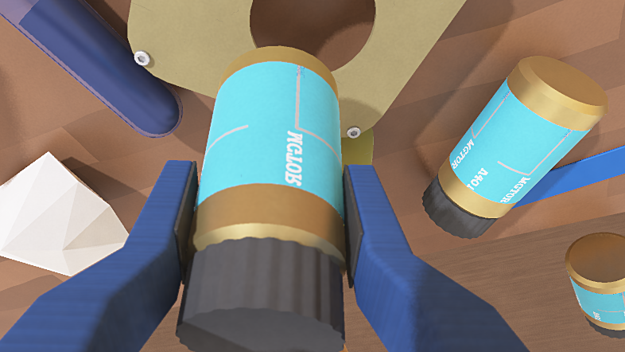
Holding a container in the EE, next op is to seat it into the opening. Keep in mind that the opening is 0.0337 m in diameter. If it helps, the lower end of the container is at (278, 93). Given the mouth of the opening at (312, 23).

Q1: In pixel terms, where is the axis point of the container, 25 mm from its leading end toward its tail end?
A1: (272, 168)

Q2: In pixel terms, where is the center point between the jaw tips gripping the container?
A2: (269, 189)

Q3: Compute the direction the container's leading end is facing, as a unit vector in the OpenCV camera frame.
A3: [0.06, -0.81, 0.59]

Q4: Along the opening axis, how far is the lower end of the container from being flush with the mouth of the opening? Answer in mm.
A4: 19.7 mm

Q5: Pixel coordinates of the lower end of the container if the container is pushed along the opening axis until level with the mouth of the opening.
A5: (278, 53)

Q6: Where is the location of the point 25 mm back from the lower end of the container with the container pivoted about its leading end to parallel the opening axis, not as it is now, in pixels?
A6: (277, 160)

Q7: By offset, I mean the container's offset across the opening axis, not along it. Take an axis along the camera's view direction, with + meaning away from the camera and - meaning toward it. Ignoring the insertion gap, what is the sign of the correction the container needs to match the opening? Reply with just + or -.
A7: -

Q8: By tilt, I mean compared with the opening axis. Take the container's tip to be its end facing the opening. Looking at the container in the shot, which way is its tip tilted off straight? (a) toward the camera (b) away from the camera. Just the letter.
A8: a

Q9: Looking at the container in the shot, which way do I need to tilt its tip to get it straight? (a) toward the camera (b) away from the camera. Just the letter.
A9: b

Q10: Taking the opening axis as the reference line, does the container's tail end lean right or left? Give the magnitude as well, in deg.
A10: 3 degrees left

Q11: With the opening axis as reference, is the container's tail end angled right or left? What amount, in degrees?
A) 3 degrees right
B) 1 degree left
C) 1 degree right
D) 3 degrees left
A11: D
